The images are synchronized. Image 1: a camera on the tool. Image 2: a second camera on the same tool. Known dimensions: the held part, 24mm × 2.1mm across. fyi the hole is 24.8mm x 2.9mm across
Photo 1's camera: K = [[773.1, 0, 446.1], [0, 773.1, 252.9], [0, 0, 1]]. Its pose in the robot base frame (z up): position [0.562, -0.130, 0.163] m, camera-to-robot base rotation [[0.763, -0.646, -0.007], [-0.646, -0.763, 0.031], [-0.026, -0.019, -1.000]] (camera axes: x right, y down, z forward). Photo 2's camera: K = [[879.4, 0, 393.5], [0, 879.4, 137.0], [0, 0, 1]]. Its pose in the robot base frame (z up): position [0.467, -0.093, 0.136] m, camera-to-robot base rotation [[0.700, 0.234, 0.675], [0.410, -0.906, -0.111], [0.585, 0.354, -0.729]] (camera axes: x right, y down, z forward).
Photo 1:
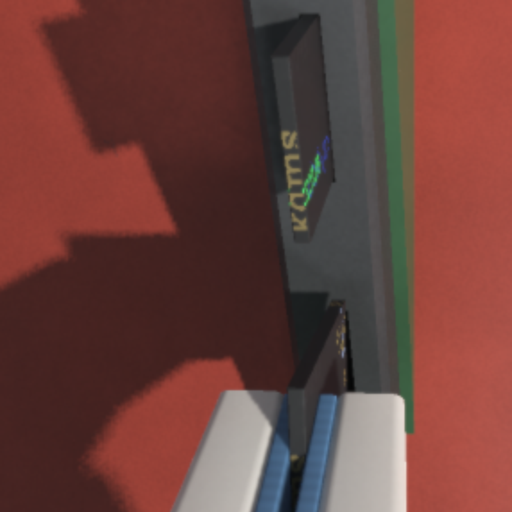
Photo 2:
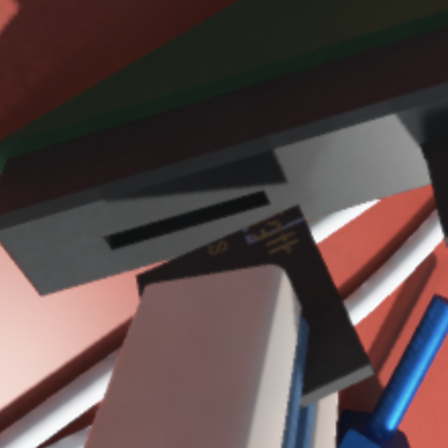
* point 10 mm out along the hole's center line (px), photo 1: [336, 409]
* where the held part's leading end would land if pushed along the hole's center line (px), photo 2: [222, 212]
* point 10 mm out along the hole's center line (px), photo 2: [180, 269]
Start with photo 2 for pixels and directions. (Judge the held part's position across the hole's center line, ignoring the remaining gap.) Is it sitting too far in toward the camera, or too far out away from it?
Too far in toward the camera
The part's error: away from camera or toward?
Toward the camera.
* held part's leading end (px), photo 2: [220, 243]
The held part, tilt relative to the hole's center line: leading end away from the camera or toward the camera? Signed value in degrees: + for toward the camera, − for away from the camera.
-6.7
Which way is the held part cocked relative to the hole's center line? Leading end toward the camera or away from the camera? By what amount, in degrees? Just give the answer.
away, 6.7°
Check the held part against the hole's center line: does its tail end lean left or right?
right
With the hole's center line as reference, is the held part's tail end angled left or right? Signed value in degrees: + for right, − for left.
12.7
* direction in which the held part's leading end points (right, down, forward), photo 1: [0.03, -0.27, 0.96]
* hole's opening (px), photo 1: [345, 370]
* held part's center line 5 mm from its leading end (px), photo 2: [227, 265]
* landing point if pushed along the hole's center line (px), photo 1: [345, 345]
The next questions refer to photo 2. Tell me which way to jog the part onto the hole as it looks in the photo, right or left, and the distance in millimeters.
Left, 5.0 millimeters
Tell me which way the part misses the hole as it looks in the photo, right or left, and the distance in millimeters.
Right, 5.0 millimeters
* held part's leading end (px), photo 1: [339, 369]
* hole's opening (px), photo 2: [186, 220]
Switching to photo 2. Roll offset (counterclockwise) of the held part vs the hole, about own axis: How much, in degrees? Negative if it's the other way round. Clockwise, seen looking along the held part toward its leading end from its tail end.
-1.7
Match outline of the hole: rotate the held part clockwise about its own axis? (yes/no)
no
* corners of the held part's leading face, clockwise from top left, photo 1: [332, 299], [345, 299], [347, 436], [334, 436]
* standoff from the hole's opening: 6.6 mm
